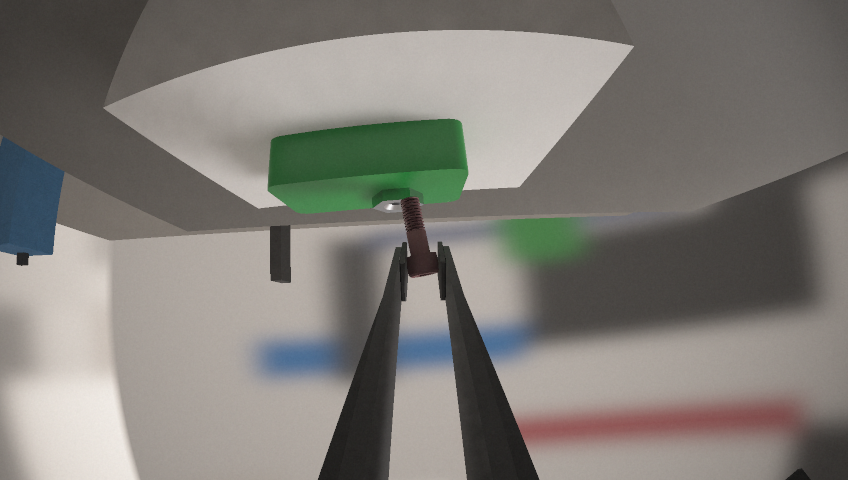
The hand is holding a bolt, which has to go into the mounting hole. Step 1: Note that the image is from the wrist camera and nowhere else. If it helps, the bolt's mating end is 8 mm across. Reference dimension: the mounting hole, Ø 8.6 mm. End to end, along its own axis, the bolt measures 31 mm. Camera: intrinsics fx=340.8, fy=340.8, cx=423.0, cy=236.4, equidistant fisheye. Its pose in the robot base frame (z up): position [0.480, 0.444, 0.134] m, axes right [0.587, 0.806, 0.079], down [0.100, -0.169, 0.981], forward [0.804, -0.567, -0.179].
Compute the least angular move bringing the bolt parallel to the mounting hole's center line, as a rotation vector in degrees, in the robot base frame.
[7, -3, 0]
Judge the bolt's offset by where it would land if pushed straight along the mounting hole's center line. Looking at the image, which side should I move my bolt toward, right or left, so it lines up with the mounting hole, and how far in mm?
Left, 5.0 mm
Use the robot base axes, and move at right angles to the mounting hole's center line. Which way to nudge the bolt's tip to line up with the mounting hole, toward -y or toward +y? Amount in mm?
10.6 mm -y
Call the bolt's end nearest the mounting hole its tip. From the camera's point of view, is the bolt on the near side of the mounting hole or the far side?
The near side.
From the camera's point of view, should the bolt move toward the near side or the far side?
Toward the far side.
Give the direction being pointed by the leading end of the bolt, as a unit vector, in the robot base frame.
[-0.05, -0.11, -0.99]
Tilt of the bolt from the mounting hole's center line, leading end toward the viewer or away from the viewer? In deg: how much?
2° away
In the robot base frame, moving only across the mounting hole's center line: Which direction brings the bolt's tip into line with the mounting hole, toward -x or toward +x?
+x
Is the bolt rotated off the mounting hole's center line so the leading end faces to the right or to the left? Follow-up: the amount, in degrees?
7° left
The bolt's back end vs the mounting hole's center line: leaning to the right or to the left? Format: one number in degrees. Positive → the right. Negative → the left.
7
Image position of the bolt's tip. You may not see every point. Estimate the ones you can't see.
(409, 199)
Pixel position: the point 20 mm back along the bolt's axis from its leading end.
(419, 247)
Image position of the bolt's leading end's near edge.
(409, 196)
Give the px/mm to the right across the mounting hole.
2.3
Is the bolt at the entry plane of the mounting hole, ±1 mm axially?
yes
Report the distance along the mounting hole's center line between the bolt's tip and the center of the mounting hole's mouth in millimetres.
0.6 mm
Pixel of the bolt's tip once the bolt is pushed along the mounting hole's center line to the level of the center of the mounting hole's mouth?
(409, 198)
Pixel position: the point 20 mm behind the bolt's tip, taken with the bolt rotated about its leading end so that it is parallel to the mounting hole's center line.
(412, 248)
